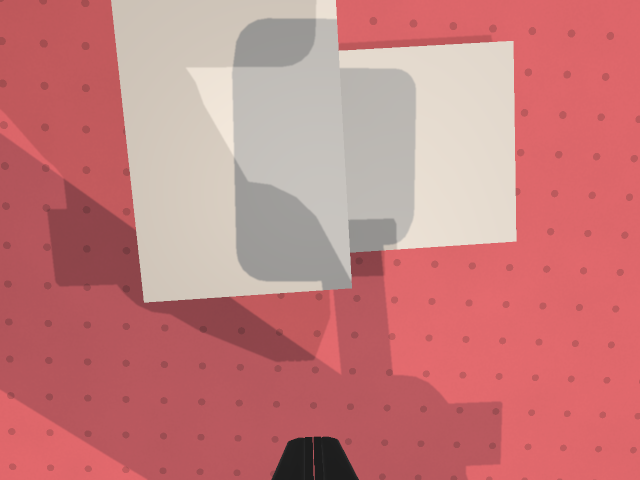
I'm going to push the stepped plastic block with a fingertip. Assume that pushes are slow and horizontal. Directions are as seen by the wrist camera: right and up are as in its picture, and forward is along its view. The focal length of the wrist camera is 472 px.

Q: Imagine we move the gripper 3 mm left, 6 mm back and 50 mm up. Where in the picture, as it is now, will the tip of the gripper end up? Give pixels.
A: (301, 247)

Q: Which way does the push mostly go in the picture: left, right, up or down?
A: up

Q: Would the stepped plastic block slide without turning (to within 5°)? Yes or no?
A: Yes

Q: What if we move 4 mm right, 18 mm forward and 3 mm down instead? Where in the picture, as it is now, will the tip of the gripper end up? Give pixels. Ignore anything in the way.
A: (327, 426)
